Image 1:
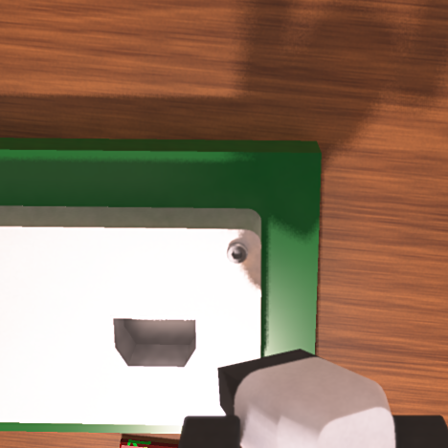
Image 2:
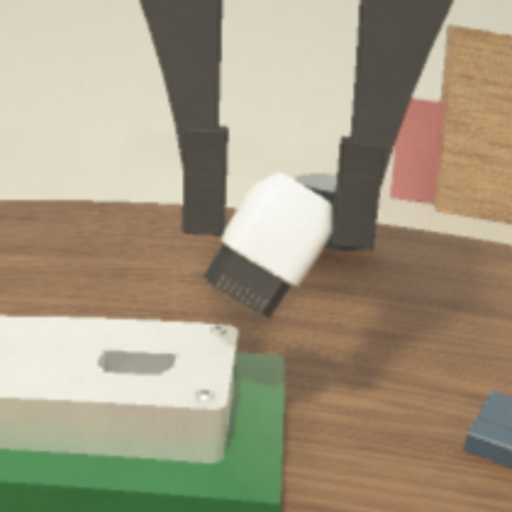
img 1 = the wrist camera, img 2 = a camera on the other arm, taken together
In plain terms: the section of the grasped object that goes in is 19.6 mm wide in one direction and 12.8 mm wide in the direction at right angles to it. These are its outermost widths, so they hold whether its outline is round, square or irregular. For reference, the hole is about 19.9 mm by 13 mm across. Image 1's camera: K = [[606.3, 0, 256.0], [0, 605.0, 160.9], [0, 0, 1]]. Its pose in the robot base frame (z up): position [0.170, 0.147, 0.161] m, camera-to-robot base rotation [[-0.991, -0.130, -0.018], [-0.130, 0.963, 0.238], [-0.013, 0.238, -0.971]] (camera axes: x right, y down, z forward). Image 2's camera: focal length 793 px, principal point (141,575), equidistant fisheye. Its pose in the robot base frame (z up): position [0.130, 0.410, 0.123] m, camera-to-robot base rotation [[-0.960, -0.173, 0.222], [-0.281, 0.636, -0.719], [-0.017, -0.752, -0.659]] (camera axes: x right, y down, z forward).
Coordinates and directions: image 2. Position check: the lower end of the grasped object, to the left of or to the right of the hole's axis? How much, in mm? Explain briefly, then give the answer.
Tip at (236,297), hole at (136,362)
Gap along the axis ≈ 19.6 mm
Pushed straight in, it lands at (233,366)
Its miss has a component of 97.1 px to the right
Scale that way ≈ 3.8 px/mm
Offset = 97.1 / 3.8 = 25.6 mm
Final answer: 25.6 mm right
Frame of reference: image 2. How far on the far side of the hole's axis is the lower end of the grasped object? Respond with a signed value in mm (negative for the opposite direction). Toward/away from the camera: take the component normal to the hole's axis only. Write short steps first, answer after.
Image 2: tip at (236,297), hole at (136,362)
Image 1: tip at (261,387), hole at (155,343)
Let g be the gap along the axis, d the offset away from image 2's camera, and s the offset to the right in image 2
s ≈ 25.6 mm
In image 2 it looks 16.4 mm out along the axis: 0.9 g + 0.43 d - 0.03 s = 16.4
In image 1 it looks 2.4 mm out along the axis: 0.53 g - 0.77 d - 0.35 s = 2.4
Solving: g = 19.7 mm, d = -1.2 mm
Final answer: -1.2
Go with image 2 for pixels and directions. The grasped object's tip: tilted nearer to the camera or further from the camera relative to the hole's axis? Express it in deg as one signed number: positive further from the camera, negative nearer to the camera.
-14
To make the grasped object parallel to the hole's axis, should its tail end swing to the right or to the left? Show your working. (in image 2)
Tip at (236,297)
30 mm back along its center line: (299,198)
If it were straight, that would be at (241,183)
The difference has a component of 61.7 px to the right
At about 4.13 px/mm, that's 61.7 / 4.13 = 14.9 mm
Its tail end leans asin(14.9 / 30) = 30° that way, so its tip points to the left
Final answer: Left
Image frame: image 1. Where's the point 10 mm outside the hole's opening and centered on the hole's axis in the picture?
(147,366)
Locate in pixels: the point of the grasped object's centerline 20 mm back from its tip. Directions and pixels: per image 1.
(313,419)
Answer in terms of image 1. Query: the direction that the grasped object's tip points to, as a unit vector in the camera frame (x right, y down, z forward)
[-0.46, 0.05, 0.89]
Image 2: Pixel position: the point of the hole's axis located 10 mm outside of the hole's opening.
(135,328)
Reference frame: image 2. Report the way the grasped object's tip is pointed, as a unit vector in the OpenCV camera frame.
[-0.49, 0.76, 0.43]
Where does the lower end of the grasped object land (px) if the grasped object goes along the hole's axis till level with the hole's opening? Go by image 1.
(261,338)
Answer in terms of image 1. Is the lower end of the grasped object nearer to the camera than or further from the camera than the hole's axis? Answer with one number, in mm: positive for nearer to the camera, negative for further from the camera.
5.7
